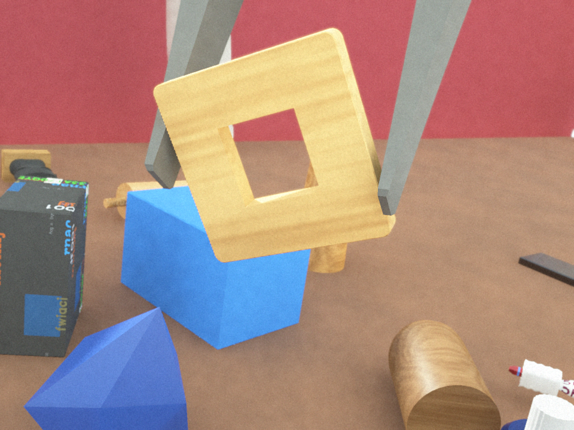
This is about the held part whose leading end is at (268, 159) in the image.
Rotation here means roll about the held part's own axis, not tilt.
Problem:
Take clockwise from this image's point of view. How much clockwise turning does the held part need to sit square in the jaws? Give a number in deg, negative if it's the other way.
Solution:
+18
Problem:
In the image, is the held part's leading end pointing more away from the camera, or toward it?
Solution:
Toward
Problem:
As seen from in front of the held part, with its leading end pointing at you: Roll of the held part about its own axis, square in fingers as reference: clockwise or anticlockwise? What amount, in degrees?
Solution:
18 deg anticlockwise
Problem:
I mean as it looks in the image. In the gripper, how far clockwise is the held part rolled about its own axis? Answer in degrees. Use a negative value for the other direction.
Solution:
-18
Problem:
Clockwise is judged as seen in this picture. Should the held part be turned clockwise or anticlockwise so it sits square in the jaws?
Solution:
Clockwise
